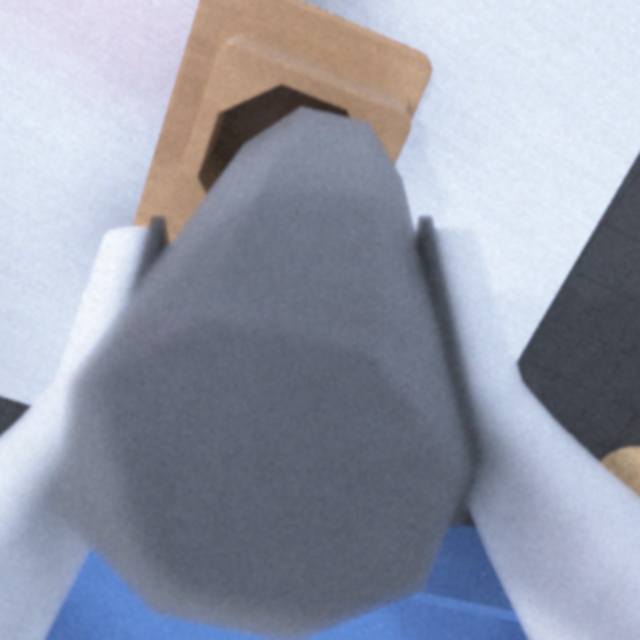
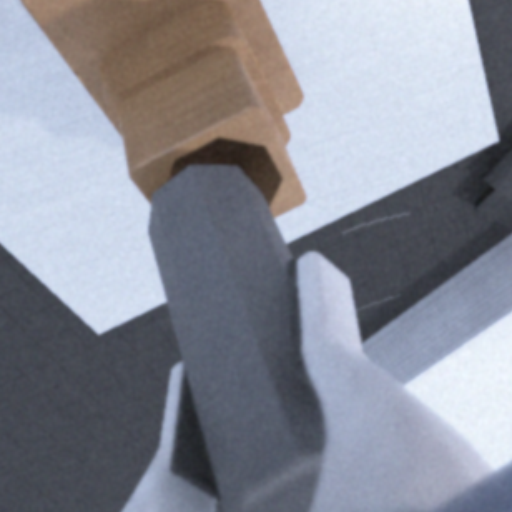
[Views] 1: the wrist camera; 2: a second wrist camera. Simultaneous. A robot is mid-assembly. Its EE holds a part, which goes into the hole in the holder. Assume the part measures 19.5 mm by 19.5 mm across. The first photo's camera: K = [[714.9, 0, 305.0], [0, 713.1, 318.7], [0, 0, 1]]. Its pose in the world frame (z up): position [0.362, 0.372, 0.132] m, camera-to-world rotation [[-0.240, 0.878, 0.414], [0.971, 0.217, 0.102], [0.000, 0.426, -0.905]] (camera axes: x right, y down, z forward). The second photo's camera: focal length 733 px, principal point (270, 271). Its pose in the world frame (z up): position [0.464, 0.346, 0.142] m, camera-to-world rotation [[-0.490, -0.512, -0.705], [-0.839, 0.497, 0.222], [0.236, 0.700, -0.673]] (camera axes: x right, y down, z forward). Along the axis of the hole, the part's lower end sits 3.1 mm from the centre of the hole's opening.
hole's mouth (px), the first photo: (284, 175)
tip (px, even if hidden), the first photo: (317, 193)
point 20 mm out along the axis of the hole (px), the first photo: (279, 223)
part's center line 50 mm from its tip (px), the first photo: (272, 409)
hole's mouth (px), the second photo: (222, 188)
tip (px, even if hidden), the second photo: (204, 210)
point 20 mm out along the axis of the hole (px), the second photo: (247, 267)
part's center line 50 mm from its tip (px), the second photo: (292, 446)
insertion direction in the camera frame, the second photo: [-0.24, -0.70, 0.67]
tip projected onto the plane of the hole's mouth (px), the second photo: (201, 199)
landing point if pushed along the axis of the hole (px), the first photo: (316, 186)
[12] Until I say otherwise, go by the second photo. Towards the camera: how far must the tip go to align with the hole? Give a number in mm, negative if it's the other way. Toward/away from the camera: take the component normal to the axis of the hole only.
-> 1
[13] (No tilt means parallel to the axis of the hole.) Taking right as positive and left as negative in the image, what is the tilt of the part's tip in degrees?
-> -3°
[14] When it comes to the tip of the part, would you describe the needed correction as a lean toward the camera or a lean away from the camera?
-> Toward
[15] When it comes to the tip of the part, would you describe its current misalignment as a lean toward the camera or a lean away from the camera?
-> Away
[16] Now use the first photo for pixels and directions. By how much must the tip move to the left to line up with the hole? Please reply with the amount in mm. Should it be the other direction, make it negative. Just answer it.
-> 4
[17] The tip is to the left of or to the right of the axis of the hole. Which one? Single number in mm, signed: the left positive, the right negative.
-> -4
